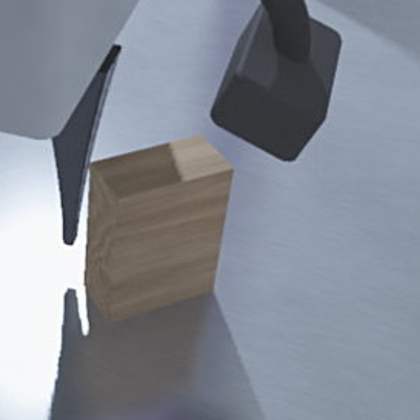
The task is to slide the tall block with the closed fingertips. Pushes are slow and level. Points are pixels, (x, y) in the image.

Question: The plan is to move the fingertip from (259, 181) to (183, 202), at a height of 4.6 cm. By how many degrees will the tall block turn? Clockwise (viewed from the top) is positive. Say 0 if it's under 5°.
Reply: 0
